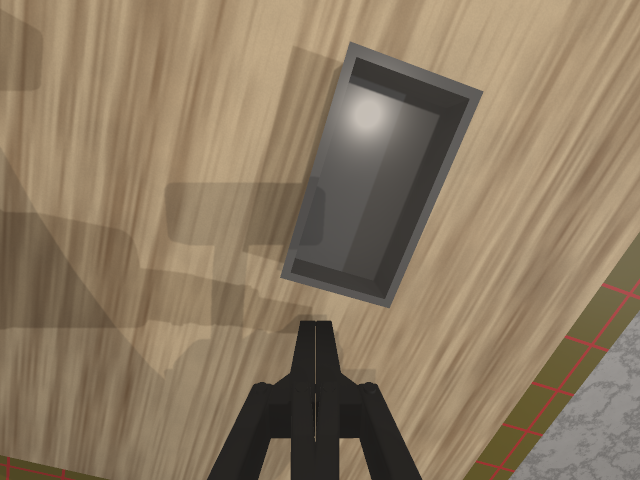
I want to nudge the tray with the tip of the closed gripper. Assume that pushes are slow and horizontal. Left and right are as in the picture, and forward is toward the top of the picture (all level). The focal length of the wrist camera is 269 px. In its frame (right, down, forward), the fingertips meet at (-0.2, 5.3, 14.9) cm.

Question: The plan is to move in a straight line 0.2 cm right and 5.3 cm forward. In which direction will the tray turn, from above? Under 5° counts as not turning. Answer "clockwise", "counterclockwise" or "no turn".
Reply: clockwise

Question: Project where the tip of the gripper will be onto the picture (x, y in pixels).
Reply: (318, 243)

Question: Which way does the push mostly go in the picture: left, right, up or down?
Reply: up

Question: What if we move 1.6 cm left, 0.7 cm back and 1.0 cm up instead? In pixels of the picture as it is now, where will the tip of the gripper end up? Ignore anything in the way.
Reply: (286, 358)
